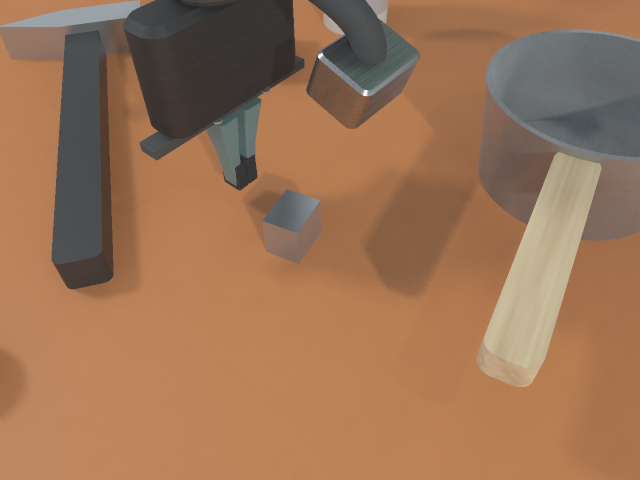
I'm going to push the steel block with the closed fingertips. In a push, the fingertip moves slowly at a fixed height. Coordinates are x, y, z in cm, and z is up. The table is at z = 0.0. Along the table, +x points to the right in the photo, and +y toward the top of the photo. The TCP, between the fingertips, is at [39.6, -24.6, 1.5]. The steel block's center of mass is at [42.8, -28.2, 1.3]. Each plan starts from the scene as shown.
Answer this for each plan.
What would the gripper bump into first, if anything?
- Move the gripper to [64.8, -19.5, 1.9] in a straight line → The pan
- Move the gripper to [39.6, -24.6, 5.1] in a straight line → Nothing
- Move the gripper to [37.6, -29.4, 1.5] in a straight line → Nothing
